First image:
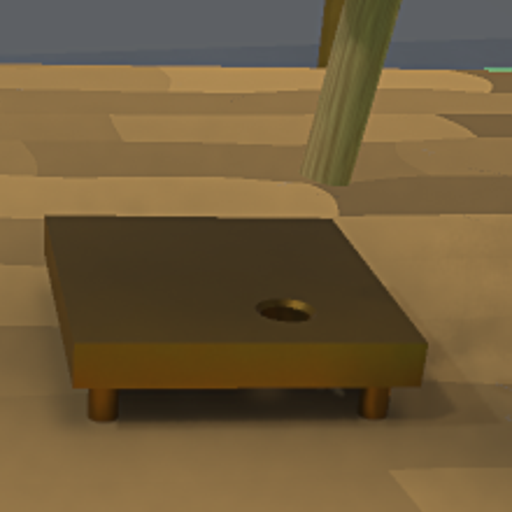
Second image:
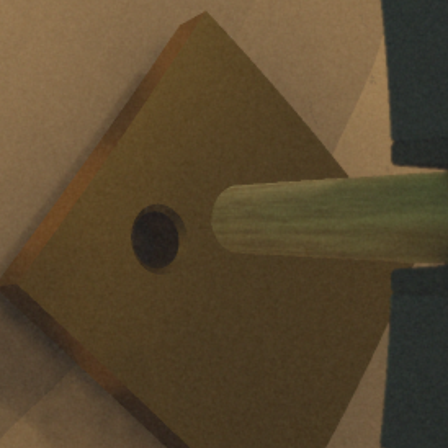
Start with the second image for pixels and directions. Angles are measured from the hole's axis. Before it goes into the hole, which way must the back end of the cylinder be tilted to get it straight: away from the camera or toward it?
The back end must be tilted 7° away from the camera.
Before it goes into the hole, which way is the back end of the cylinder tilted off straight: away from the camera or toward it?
The back end is tilted 7° toward the camera.
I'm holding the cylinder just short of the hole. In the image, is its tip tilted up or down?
Up
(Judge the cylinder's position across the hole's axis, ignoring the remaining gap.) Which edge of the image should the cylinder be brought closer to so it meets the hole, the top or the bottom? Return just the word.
bottom
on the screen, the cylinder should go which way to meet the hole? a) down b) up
a
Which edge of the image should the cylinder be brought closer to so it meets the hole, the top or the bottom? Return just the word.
bottom
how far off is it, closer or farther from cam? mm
closer, 4.2 mm
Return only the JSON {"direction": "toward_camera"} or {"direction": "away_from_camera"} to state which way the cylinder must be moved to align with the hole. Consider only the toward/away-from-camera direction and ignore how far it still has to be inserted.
{"direction": "away_from_camera"}
